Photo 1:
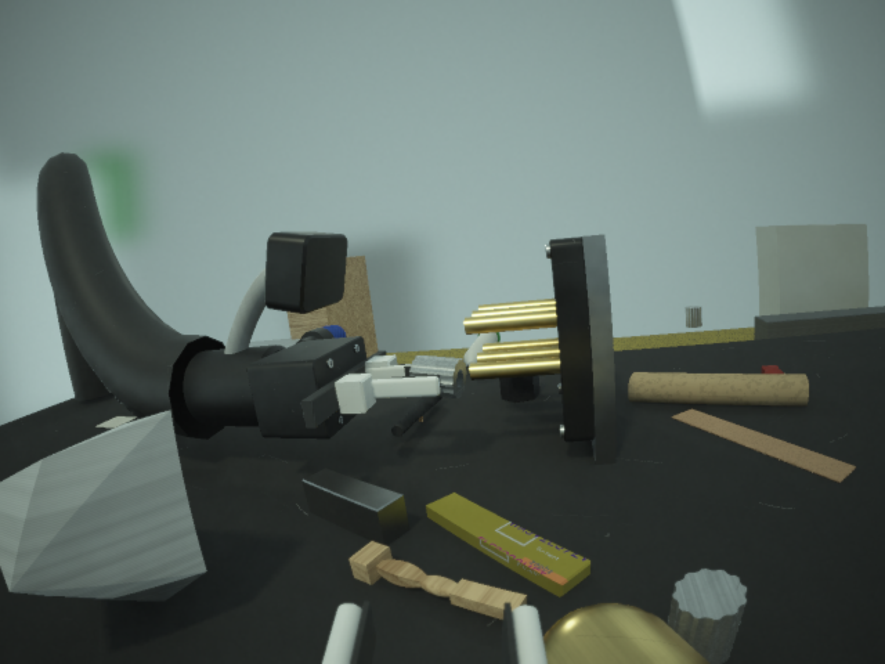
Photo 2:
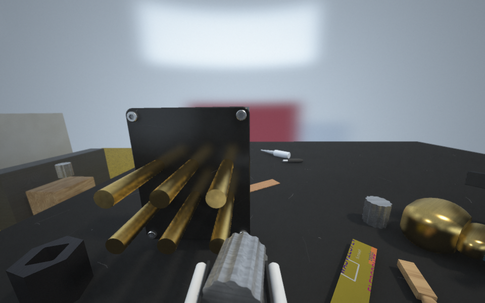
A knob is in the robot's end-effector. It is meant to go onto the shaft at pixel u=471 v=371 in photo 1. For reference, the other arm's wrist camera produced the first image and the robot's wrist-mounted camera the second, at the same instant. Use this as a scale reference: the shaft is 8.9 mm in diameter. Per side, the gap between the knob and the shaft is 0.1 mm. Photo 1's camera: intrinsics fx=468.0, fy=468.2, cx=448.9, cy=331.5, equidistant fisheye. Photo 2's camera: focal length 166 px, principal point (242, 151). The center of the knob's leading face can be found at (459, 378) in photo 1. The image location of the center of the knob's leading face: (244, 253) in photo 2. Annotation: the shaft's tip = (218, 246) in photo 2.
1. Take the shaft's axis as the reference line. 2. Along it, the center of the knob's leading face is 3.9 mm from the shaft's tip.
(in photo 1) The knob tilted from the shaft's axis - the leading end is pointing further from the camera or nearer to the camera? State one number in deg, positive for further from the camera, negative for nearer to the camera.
-8
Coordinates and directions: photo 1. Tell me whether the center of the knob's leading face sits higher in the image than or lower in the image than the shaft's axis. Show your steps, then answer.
Leading end at (459, 378), shaft at (471, 371)
Gap along the axis ≈ 3.9 mm
Pushed straight on, it lands at (467, 378)
Its miss has a component of 6.1 px toward the bottom of the picture
Scale that way ≈ 1.95 px/mm
Offset = 6.1 / 1.95 = 3.1 mm
Answer: lower
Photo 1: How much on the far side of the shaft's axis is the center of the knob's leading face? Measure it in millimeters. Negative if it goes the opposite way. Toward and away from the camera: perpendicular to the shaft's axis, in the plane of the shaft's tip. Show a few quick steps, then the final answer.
Photo 1: leading end at (459, 378), shaft at (471, 371)
Photo 2: leading end at (244, 253), shaft at (218, 246)
Let g be the gap along the axis, d the offset away from photo 1's camera, and s the offset downward in photo 1
s ≈ 3.1 mm
In photo 1 it looks 5.9 mm out along the axis: 0.98 g - 0.19 d = 5.9
In photo 2 it looks 11.6 mm across the axis (right is positive): -0.89 d + 0.46 s = 11.6
Solving: g = 3.8 mm, d = -11.4 mm
Answer: -11.4
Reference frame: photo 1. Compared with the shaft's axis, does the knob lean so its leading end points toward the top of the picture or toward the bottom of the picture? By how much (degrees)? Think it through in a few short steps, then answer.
Leading end at (459, 378)
20 mm back along its center line: (423, 375)
If it were straight, that would be at (421, 380)
The difference has a component of 5.6 px toward the top of the picture
At about 1.94 px/mm, that's 5.6 / 1.94 = 2.9 mm
Its tail end leans asin(2.9 / 20) = 8° that way, so its leading end points toward the bottom of the picture
Answer: down, 8 degrees
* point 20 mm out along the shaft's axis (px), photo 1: (434, 374)
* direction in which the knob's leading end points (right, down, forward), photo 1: [0.93, 0.05, -0.37]
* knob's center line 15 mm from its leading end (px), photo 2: (236, 284)
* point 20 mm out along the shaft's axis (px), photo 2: (209, 292)
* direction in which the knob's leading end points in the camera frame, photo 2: [0.19, -0.13, 0.97]
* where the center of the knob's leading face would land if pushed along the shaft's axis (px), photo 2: (244, 246)
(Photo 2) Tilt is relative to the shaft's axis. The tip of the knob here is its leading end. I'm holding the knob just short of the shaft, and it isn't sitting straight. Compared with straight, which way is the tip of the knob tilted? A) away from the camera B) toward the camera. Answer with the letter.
A
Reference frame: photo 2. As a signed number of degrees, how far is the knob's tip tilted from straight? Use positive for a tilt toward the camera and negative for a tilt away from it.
-5°
